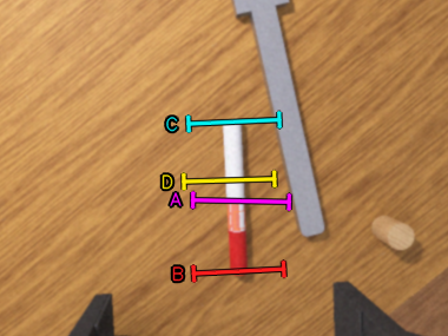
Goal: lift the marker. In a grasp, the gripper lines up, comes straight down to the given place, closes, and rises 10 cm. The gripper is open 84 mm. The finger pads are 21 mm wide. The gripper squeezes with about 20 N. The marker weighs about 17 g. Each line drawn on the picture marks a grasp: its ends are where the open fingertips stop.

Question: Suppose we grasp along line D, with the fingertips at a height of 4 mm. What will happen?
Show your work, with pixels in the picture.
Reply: Open fingertips: [183, 181] and [274, 178]
Way in: clear.
The fingers overlap it by 13 mm from their tips.
Width at the pads: 16 mm
Once gripped, the pads press on it head-on.
Weight: about 17 g
Center of mass: [235, 196], 15 mm horizontally from the middle of where it's gripped
The pads can hold that.
Answer: It's held firmly, and lifts cleanly.
